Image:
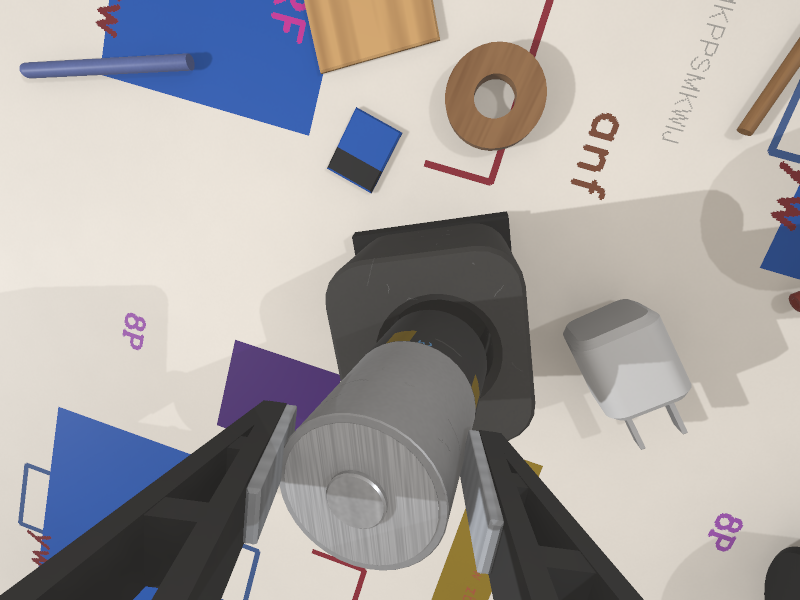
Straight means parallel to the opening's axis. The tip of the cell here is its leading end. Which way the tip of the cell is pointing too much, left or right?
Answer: It points too much to the right.
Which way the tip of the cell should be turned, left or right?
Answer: It should be turned to the left.
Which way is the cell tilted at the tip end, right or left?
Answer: Right
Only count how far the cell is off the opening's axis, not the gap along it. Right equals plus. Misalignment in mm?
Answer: -1.0 mm
